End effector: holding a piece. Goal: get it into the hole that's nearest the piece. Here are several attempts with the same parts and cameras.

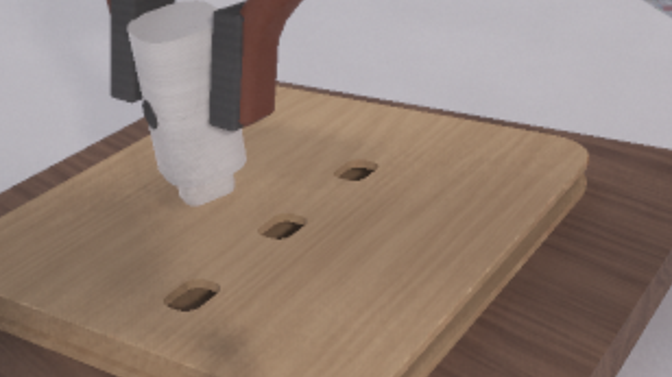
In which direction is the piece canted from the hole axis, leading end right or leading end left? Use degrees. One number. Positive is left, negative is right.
-6.0
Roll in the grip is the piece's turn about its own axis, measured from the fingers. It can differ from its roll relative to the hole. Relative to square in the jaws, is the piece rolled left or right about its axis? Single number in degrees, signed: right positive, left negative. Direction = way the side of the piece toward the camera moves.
-28.6
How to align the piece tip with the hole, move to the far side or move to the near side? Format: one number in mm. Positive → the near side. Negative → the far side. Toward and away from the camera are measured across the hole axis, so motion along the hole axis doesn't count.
+7.7

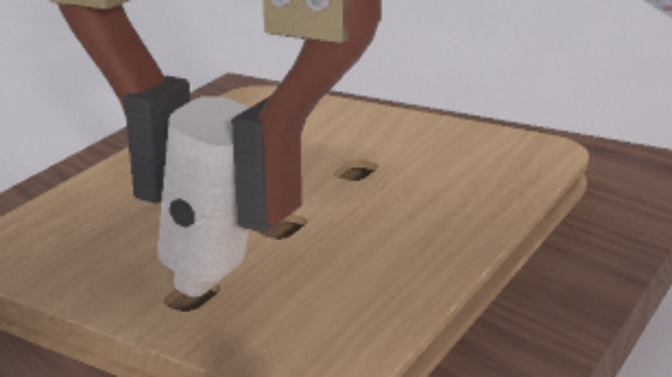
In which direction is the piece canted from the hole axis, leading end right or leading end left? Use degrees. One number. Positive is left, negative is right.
+8.5
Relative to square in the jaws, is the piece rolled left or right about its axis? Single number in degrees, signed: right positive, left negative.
-0.2
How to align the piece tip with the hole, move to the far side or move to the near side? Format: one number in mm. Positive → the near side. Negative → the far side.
-0.3

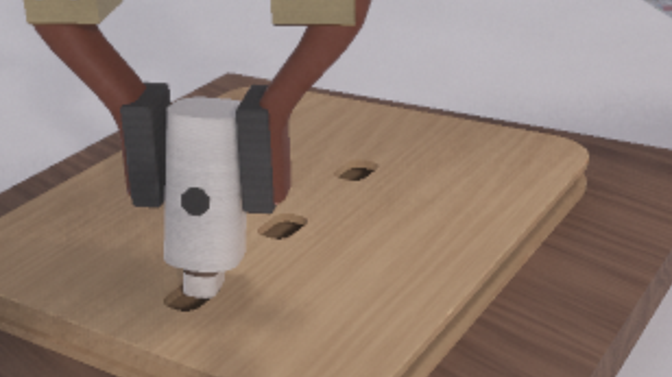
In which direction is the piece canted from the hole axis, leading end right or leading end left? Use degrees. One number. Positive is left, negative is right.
+5.6
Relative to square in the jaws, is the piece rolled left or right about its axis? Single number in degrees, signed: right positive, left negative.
+0.3
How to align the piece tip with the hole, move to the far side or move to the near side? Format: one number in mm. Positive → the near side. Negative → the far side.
+1.2

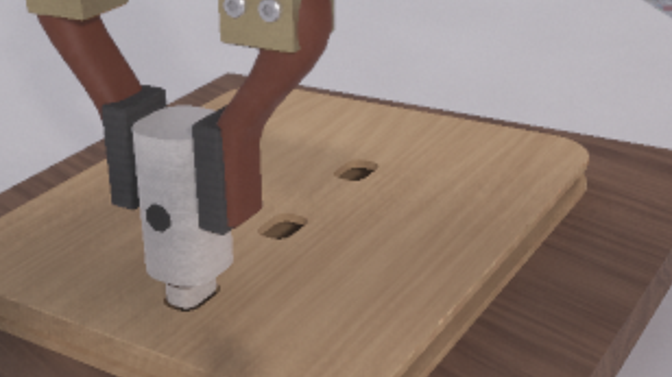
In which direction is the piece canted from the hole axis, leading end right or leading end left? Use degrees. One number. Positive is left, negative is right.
0.0
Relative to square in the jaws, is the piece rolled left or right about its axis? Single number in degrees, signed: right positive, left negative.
0.0
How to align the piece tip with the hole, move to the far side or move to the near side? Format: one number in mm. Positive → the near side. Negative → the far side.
0.0

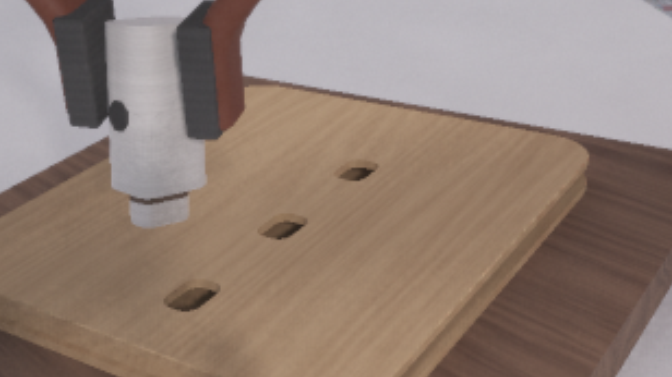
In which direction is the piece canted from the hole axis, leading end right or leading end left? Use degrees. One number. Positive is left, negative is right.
+3.1
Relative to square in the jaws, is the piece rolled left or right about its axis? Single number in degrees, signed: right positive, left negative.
-30.6
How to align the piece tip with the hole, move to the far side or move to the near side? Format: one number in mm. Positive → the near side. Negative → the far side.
-6.6

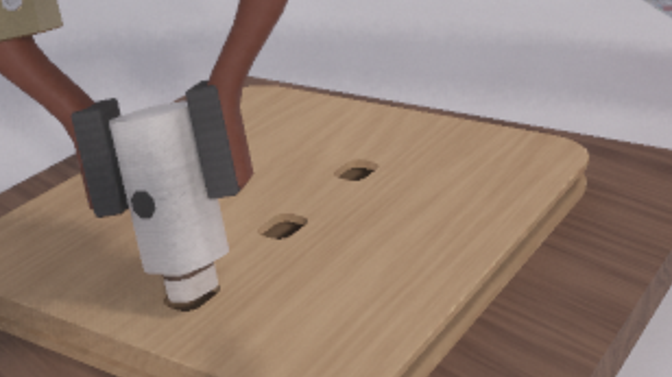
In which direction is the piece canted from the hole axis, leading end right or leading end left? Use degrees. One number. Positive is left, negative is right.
-8.0
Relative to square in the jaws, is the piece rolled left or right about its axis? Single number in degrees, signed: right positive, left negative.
-27.3
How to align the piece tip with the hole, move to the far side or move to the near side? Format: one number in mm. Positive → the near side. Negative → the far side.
-1.6

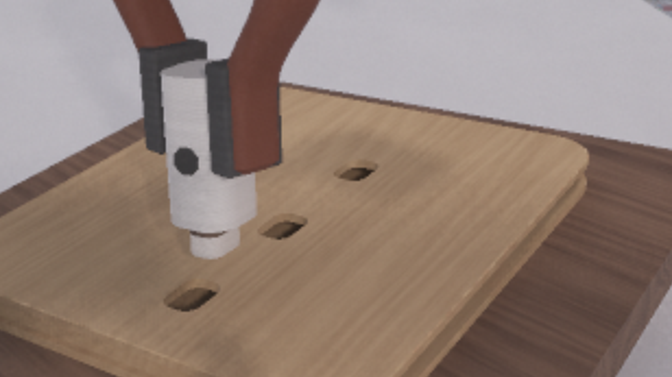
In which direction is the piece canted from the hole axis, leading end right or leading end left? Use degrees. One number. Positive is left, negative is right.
+0.5
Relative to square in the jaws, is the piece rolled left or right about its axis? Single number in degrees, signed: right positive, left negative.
+19.8
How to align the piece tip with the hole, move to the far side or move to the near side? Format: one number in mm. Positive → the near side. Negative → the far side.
+6.4

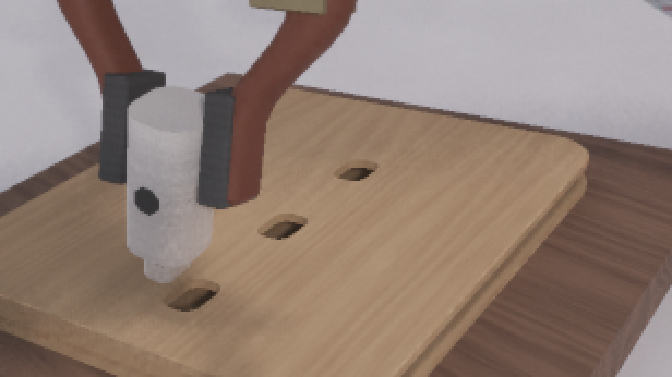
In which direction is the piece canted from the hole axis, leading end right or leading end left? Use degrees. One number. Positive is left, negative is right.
+5.9
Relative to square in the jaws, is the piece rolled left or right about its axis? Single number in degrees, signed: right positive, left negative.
-0.2
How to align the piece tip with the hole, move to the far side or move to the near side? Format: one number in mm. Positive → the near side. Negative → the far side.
+6.8
